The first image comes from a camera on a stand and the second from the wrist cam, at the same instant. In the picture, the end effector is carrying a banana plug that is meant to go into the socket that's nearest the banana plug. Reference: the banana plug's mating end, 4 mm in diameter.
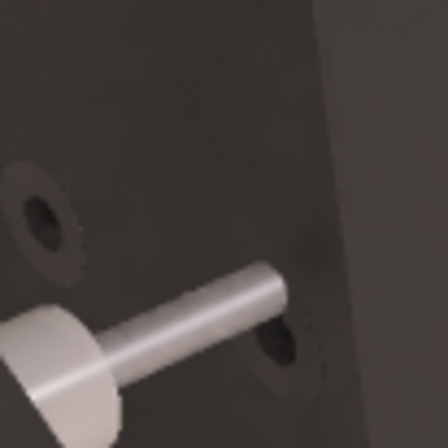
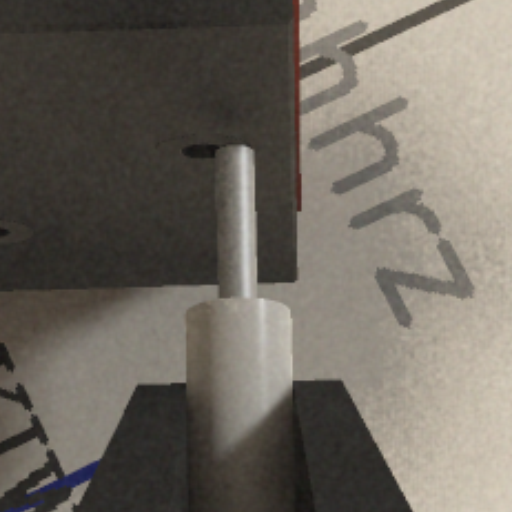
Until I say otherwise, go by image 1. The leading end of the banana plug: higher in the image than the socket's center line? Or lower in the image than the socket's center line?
Higher
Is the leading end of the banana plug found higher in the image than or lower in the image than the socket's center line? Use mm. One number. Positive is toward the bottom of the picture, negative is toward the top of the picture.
-3.3
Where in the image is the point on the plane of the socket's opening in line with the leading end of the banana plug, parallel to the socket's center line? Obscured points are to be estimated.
(296, 273)
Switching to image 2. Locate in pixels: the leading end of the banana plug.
(234, 147)
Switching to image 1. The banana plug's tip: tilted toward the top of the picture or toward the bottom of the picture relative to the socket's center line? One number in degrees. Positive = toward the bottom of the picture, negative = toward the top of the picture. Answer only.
3
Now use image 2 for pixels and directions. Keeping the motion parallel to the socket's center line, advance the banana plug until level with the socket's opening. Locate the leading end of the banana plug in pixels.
(234, 128)
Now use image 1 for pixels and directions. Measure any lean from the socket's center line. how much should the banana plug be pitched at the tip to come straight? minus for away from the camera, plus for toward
+2°
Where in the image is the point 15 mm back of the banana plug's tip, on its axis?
(106, 362)
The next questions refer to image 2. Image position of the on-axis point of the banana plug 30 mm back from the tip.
(240, 429)
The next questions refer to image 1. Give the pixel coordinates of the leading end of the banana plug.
(274, 285)
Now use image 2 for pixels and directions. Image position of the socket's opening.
(203, 150)
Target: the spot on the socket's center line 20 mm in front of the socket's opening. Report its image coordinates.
(206, 332)
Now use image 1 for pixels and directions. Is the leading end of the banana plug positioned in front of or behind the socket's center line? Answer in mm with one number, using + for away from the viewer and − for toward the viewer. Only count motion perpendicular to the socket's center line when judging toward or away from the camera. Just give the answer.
-6.8
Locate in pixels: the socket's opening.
(275, 337)
